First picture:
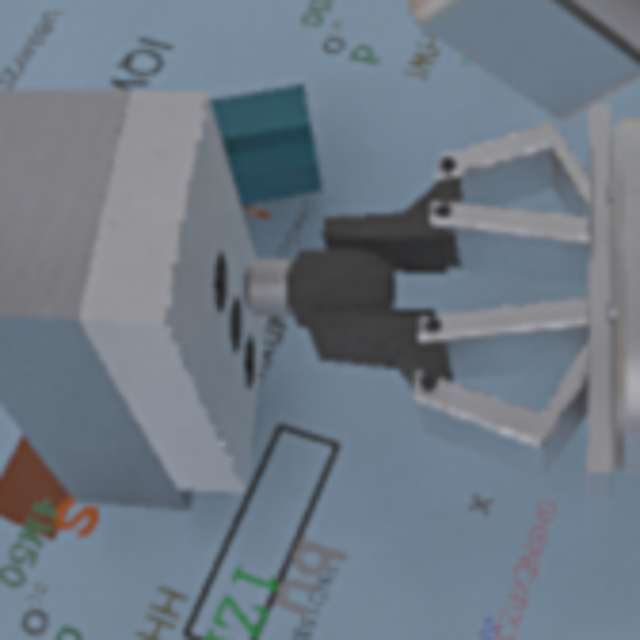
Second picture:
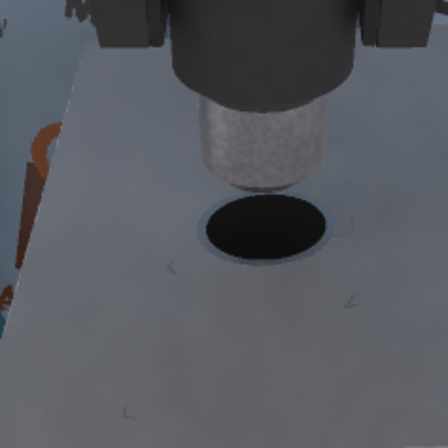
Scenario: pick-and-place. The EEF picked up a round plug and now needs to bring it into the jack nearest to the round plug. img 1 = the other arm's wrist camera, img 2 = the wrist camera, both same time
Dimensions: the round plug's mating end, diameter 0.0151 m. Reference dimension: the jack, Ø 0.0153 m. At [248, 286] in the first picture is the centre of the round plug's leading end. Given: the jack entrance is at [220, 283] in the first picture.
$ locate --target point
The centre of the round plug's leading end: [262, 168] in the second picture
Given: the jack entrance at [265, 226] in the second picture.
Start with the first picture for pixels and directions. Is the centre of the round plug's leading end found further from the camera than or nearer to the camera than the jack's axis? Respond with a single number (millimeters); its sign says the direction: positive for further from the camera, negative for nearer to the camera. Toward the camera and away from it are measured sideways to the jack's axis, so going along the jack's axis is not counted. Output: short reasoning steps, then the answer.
The first picture: tip at [248, 286], jack at [220, 283]
The second picture: tip at [262, 168], jack at [265, 226]
Let g be the gap along the axis, d the offset away from the first picture's camera, and s the offset downward in the first picture
s ≈ 0.7 mm
In the first picture it looks 7.3 mm out along the axis: 0.97 g + 0.23 d = 7.3
In the second picture it looks -0.1 mm across the axis (right is positive): -0.5 d + 0.87 s = -0.1
Solving: g = 7.2 mm, d = 1.4 mm
So: 1.4
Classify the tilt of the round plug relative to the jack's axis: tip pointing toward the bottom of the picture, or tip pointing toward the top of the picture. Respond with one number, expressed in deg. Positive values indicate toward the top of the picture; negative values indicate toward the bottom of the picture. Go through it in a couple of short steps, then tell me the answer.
Tip at [248, 286]
30 mm back along its center line: [362, 289]
If it were straight, that would be at [363, 288]
The difference has a component of 1.1 px toward the bottom of the picture
At about 3.88 px/mm, that's 1.1 / 3.88 = 0.3 mm
Its back end leans asin(0.3 / 30) = 1° that way, so its tip points toward the top of the picture
So: 1
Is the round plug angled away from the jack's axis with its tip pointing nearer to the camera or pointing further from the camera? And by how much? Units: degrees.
Further, 4°
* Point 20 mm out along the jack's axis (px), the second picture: [259, 72]
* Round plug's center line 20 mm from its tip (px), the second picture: [263, 6]
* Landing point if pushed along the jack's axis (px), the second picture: [264, 218]
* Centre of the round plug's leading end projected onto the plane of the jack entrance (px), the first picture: [222, 286]
